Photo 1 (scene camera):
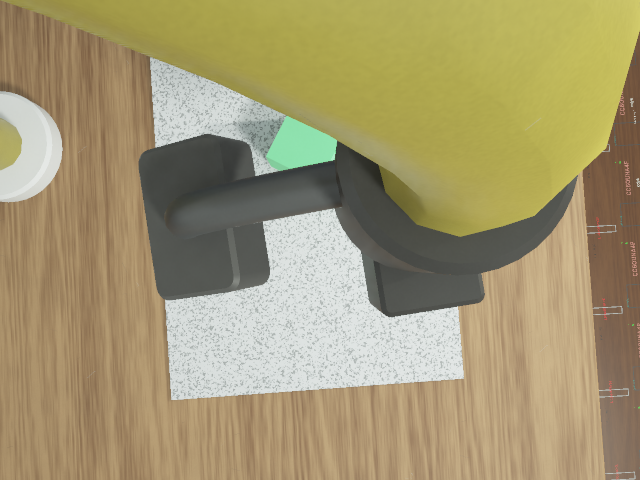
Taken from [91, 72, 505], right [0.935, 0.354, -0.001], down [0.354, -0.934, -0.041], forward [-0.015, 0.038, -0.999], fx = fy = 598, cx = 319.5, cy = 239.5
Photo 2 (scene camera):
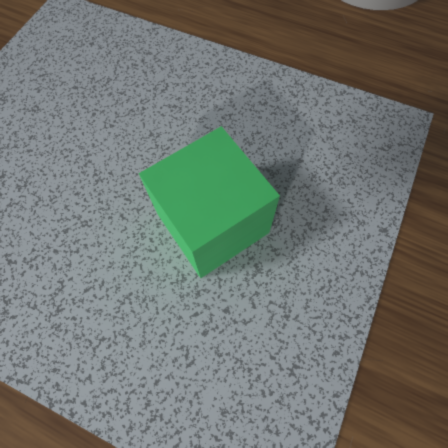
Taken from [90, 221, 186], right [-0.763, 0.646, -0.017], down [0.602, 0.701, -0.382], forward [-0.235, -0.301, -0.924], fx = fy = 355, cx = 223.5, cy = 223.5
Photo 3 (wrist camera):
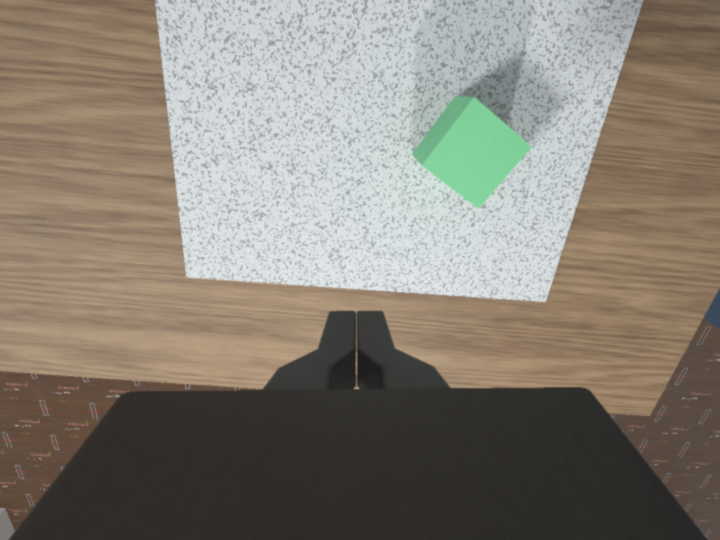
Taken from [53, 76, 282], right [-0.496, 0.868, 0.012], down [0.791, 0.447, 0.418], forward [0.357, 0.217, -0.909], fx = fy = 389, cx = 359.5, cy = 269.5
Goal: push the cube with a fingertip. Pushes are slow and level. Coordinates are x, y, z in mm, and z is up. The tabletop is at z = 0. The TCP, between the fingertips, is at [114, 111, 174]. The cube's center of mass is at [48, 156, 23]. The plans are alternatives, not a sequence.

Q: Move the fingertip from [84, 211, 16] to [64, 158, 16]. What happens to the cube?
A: It slides, and turns clockwise by about 35° (seen from above).

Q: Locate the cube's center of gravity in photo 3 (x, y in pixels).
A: [466, 150]

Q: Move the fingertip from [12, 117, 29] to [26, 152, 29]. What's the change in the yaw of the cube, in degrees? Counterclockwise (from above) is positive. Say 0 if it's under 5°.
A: -23

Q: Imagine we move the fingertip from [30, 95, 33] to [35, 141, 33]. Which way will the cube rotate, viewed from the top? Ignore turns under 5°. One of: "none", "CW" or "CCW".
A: CW
